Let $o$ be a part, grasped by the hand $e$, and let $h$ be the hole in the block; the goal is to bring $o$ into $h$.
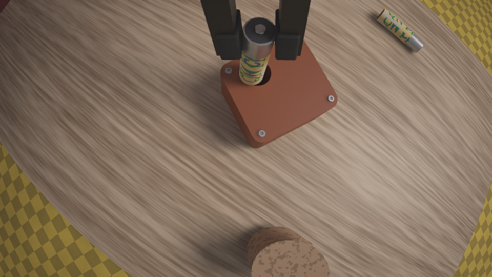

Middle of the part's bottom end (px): (251, 73)
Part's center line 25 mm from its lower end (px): (254, 55)
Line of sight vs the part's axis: 22°
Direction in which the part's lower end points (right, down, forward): [-0.05, 0.13, 0.99]
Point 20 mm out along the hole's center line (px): (261, 58)
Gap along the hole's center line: 2 mm
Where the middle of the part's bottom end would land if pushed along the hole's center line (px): (250, 75)

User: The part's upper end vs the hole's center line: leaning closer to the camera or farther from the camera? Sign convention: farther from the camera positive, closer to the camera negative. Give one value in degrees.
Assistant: 0

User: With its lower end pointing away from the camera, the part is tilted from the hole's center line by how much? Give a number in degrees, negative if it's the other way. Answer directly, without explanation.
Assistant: 0

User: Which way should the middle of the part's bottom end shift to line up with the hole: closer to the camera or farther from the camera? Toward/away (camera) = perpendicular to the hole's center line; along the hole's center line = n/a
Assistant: Farther

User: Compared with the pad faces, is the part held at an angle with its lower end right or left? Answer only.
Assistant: Left
